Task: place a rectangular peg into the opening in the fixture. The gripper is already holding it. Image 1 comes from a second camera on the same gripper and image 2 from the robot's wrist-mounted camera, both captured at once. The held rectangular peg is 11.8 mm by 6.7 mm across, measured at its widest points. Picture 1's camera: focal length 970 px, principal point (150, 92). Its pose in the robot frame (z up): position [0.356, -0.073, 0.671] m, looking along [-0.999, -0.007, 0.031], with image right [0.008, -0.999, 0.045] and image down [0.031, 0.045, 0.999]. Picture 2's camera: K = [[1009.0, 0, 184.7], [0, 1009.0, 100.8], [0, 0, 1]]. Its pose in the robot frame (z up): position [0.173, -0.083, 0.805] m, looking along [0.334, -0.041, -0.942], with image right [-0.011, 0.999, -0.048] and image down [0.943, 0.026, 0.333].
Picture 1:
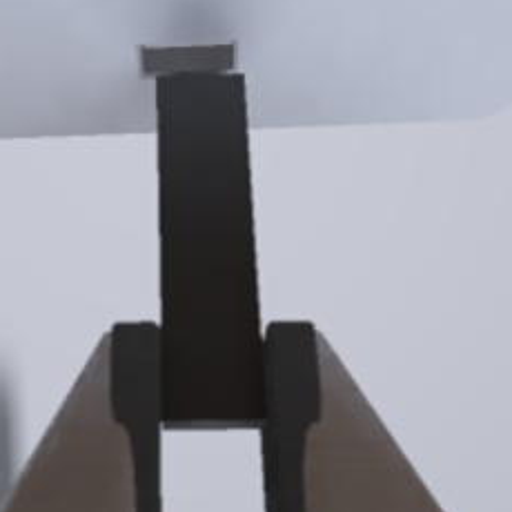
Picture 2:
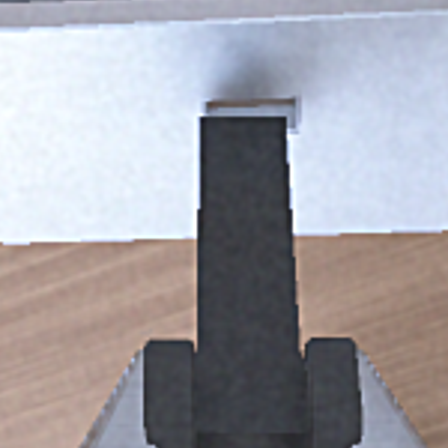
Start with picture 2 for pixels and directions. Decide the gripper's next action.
Tilt the rectangular peg's back end 3 degrees away from the camera, pivoting on its leading end. Turn it 3 degrees counterclockwise, as seen from its back end. Move the rectangular peg 0.15 cm right and 0.15 cm away from the camera. Then slide it straight in.
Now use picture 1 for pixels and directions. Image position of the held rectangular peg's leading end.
(199, 86)
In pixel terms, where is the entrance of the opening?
(187, 60)
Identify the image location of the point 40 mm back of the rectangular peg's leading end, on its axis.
(212, 387)
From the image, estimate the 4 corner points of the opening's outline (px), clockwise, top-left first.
(139, 46), (234, 42), (234, 72), (143, 76)
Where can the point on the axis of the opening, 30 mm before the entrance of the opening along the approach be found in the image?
(193, 267)
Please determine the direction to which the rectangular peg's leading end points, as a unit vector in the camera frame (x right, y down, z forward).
[-0.01, -0.88, 0.47]
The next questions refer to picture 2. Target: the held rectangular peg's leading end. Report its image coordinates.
(241, 132)
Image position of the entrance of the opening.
(251, 118)
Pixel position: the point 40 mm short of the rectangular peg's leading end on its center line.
(248, 408)
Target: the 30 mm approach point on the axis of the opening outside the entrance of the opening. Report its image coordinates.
(259, 313)
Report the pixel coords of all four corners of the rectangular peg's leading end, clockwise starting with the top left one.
(198, 116), (286, 116), (283, 147), (199, 147)
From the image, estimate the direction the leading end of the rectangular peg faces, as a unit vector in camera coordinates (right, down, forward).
[0.02, -0.76, 0.65]
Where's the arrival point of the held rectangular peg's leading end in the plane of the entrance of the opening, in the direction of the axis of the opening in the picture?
(241, 112)
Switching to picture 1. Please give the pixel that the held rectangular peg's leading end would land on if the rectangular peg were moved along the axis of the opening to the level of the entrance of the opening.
(198, 65)
